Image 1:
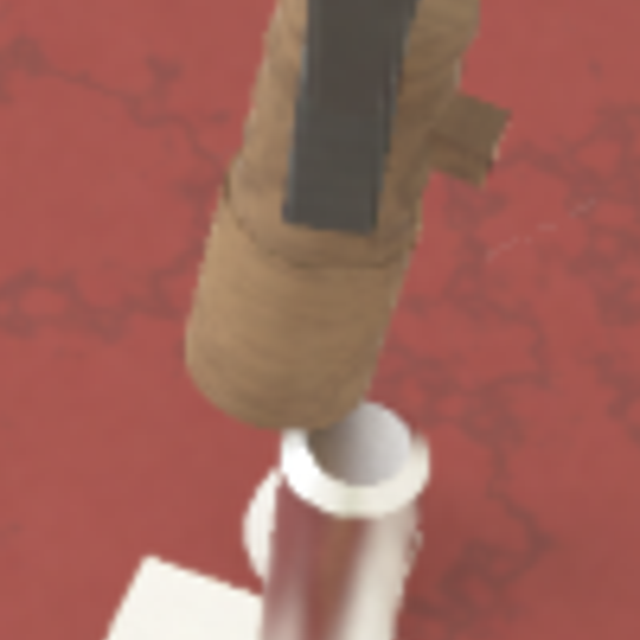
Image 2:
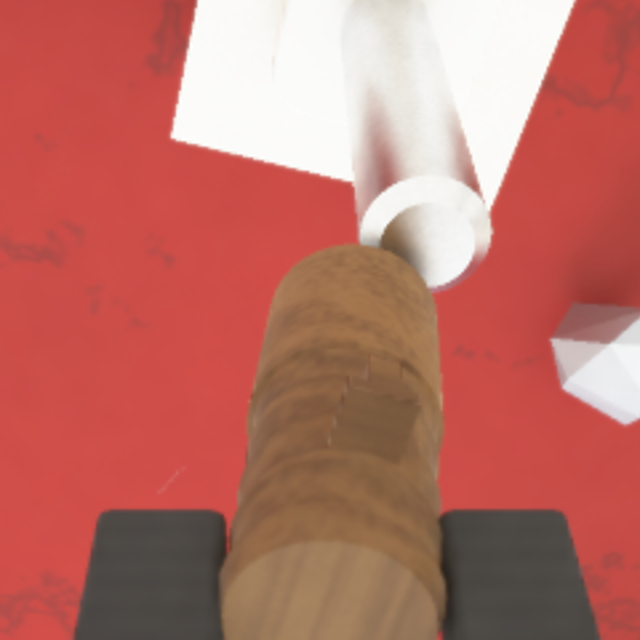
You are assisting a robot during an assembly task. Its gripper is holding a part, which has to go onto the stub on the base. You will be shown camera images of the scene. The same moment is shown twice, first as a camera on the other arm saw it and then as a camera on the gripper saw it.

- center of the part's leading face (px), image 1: (277, 360)
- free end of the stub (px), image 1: (357, 443)
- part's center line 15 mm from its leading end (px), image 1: (308, 253)
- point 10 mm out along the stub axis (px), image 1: (368, 380)
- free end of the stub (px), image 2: (427, 246)
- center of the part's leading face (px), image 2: (352, 321)
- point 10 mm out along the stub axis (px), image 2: (436, 295)
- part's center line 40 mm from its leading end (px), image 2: (335, 549)
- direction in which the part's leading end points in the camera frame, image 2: [0.08, -0.55, 0.83]
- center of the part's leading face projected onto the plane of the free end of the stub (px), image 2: (352, 315)
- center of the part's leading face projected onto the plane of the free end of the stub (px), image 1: (276, 368)

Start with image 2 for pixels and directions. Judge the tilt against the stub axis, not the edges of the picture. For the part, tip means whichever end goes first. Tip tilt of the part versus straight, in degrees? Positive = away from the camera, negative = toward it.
+6°

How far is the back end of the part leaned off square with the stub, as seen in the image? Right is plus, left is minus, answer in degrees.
-4°

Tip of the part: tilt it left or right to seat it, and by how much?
Left by 4°

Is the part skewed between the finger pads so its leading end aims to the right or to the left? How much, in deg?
right, 5 degrees

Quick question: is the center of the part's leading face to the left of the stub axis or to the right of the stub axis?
left

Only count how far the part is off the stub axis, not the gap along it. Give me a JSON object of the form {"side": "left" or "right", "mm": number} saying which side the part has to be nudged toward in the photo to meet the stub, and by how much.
{"side": "right", "mm": 8.9}

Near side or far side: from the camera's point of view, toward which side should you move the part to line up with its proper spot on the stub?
Near side

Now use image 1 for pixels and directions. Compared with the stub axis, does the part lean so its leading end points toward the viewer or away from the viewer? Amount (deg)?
toward, 5 degrees
